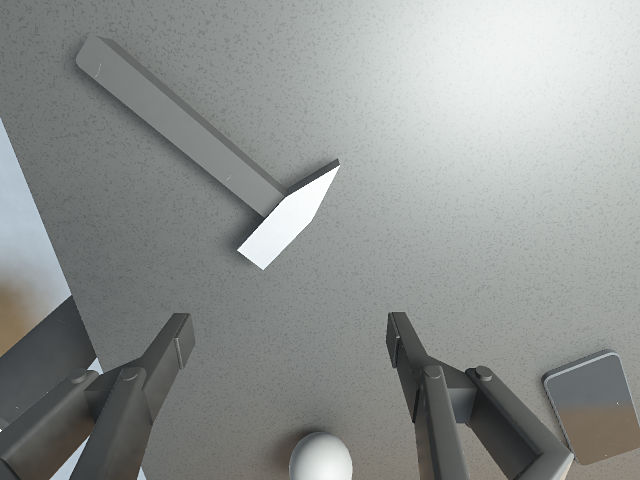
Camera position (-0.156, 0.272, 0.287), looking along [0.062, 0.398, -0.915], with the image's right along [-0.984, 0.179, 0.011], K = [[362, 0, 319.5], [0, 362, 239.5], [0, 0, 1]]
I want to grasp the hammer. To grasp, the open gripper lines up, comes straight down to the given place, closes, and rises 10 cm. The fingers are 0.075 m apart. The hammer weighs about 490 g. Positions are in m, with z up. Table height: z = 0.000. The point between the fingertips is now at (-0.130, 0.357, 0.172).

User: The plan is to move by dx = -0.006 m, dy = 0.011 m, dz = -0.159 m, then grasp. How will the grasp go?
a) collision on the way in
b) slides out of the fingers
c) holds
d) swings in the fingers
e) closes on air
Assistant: a

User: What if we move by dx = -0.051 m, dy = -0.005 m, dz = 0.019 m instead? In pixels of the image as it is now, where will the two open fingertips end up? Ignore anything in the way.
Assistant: (322, 330) and (552, 329)

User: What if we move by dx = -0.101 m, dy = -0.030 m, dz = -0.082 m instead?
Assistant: (401, 160) and (538, 160)
